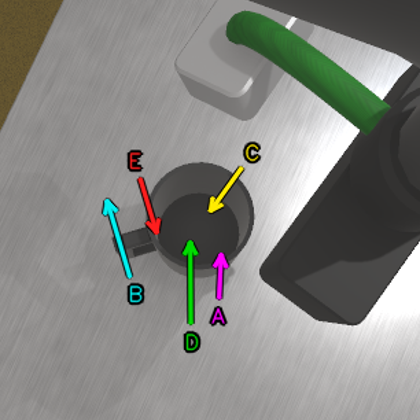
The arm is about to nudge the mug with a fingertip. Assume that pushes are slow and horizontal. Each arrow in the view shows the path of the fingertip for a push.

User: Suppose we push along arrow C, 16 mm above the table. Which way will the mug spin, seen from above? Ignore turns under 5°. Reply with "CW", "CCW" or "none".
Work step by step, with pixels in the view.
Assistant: The push goes from [241, 168] to [210, 210].
In the view, it goes mostly down.
The center of mass is at [191, 229].
The push's line passes through the center of mass.
Pushing down, through the center of mass, slides it with almost no turn.
Answer: none
